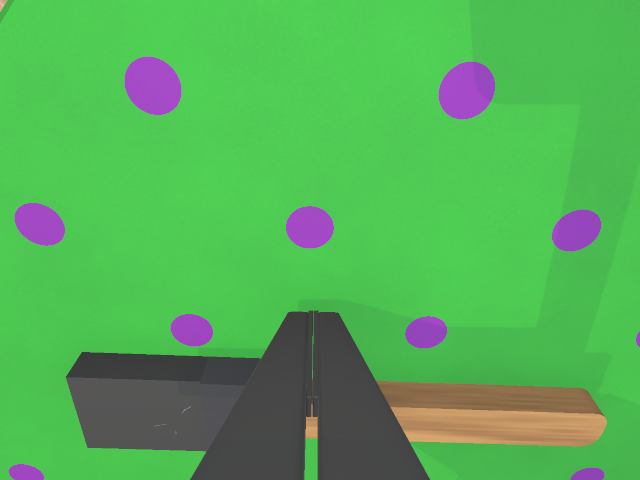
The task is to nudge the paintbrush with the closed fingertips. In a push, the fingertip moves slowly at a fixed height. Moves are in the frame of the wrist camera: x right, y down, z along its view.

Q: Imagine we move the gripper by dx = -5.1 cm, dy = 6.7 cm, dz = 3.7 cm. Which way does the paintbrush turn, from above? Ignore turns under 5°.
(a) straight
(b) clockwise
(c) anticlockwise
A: c
